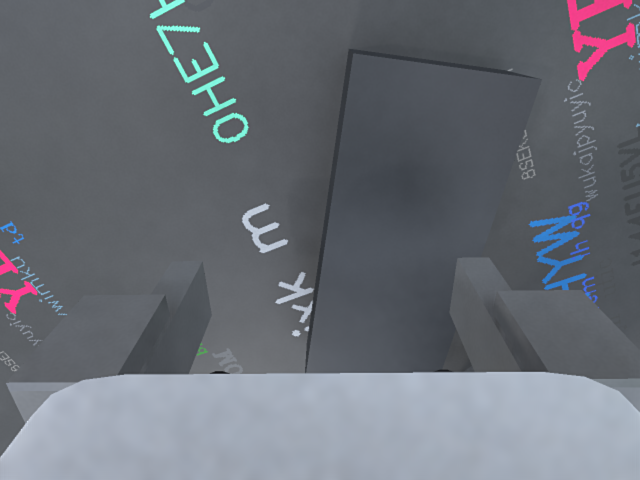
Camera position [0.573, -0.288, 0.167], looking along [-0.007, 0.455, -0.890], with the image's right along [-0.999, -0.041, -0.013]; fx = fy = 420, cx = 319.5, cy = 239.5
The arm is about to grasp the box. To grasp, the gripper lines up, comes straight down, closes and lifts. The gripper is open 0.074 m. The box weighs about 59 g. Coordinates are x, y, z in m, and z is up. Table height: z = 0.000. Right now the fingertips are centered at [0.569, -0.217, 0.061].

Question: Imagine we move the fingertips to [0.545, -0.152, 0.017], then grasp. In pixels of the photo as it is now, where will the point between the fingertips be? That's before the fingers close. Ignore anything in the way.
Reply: [372, 353]

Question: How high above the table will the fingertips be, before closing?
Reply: 0.017 m

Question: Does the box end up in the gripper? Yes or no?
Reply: Yes
